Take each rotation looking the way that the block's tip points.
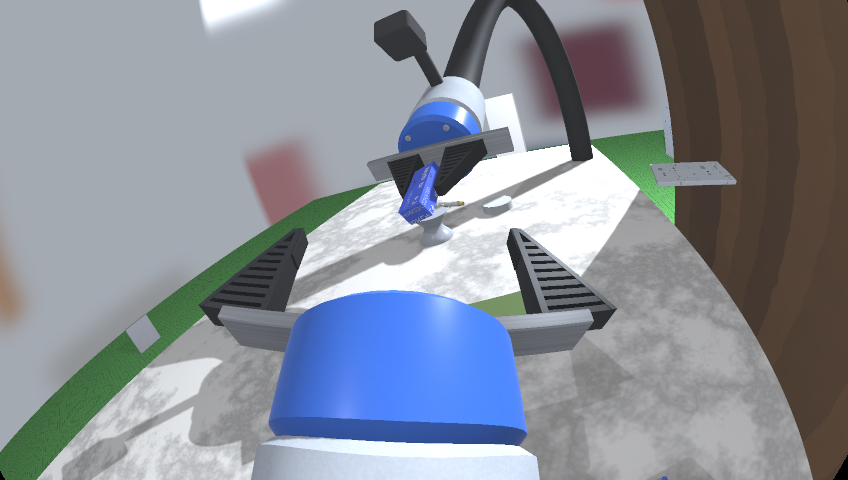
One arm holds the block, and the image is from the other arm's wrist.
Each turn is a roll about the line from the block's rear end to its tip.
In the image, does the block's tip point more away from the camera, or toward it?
toward
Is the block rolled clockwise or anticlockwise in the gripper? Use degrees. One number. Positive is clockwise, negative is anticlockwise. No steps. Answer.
18
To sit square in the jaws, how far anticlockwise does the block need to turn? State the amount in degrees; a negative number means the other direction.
18
